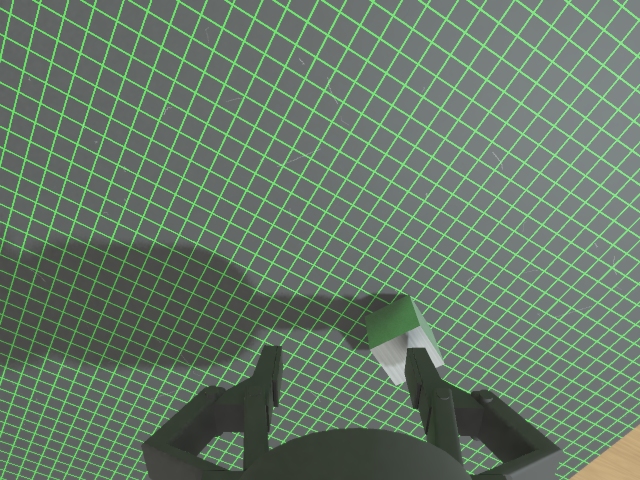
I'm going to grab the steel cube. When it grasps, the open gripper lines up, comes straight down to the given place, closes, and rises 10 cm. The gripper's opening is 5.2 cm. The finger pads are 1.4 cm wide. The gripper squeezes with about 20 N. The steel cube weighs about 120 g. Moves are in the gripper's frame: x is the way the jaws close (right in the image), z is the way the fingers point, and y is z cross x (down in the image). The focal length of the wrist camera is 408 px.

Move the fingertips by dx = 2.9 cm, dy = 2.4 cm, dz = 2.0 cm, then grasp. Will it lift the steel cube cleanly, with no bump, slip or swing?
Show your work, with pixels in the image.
Open fingertips: (346, 370) and (452, 372)
Their height above the table: 1.3 cm
Way in: clear.
The fingers overlap it by 1.2 cm from their tips.
They meet a corner or a slope.
That's too steep for friction to hold.
Answer: No.

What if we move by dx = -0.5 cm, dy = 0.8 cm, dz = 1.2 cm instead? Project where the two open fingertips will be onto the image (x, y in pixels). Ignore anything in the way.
(274, 354) and (388, 355)

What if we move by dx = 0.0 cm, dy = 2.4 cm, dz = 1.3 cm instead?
(287, 378) and (395, 380)

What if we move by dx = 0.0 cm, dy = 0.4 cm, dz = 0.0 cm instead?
(283, 366) and (404, 368)

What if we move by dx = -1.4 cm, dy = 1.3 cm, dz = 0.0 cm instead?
(251, 381) and (369, 383)
